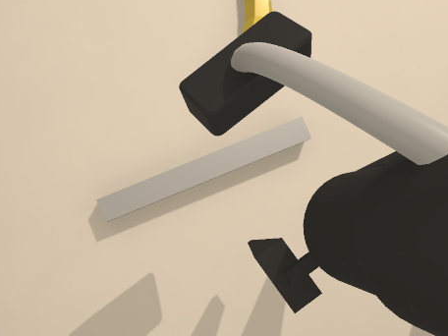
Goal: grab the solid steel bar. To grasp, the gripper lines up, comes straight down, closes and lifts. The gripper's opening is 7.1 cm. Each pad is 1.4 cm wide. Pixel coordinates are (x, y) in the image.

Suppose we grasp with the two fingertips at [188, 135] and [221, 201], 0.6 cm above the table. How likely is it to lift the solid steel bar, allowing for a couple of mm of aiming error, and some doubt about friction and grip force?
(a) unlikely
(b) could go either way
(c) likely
c
